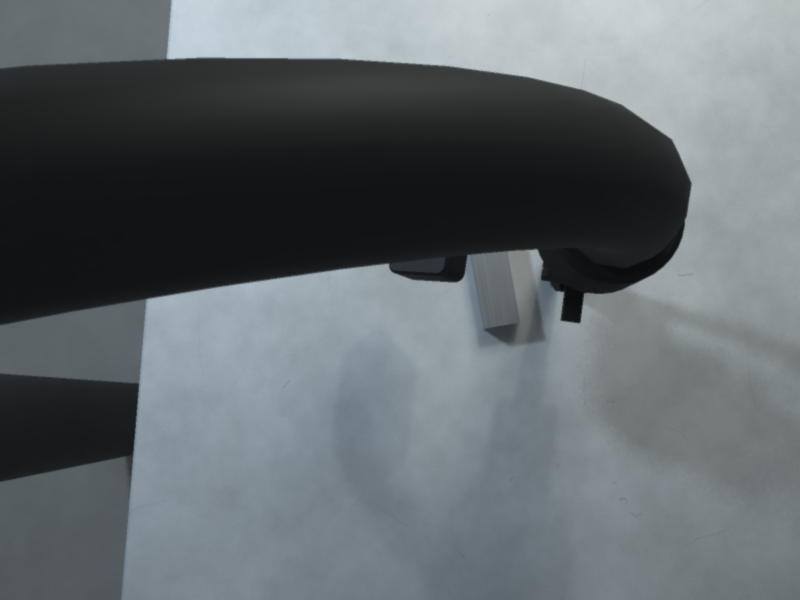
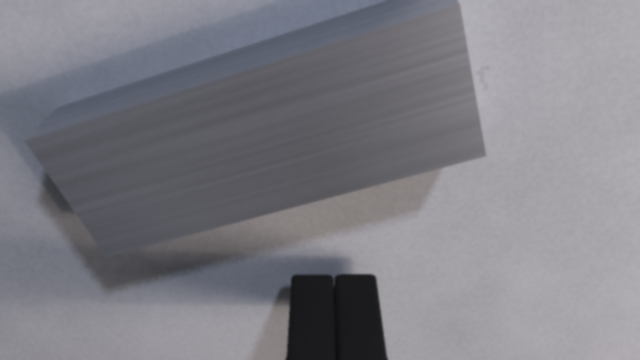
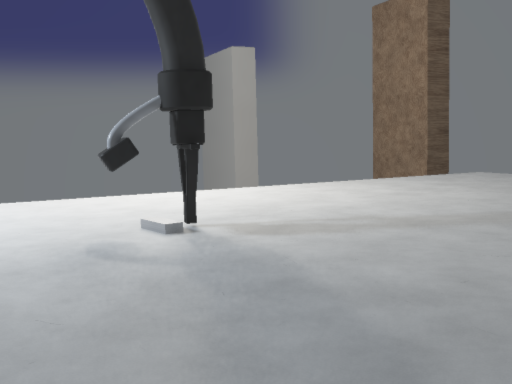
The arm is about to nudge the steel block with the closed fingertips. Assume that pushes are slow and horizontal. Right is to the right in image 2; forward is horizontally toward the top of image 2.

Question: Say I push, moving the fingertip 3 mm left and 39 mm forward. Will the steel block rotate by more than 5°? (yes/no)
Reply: yes

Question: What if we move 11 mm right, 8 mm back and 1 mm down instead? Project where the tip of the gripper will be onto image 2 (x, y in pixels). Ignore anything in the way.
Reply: [385, 320]

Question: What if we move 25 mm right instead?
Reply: [460, 297]
